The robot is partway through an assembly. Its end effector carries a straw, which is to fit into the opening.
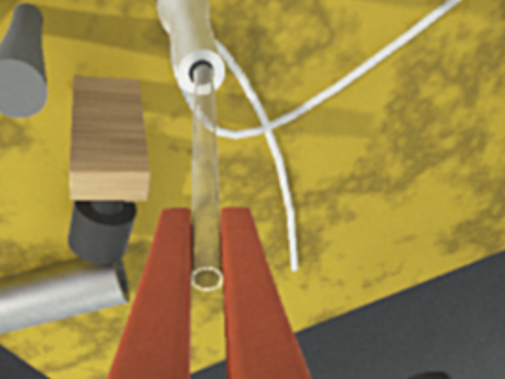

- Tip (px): (203,74)
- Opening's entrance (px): (201,72)
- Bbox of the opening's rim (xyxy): [187, 59, 215, 85]
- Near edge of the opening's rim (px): (197,60)
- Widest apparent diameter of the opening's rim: 28 px
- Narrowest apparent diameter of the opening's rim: 26 px
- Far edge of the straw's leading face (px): (206,84)
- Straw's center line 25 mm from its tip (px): (204,118)
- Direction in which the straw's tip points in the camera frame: [-0.01, -0.71, 0.70]
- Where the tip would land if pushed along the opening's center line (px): (202,69)
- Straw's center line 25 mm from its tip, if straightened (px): (216,121)

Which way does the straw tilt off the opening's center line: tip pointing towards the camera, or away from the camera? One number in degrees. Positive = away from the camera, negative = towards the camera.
4

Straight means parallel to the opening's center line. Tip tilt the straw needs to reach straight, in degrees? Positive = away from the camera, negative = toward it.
-4°

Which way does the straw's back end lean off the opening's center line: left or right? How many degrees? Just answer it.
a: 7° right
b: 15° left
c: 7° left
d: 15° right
c

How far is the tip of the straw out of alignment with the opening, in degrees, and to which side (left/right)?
7 degrees, right

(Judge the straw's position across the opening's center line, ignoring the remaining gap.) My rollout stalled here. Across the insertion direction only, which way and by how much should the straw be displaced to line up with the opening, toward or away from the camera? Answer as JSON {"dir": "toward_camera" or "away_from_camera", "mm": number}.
{"dir": "away_from_camera", "mm": 1.0}

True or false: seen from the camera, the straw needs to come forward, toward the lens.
False
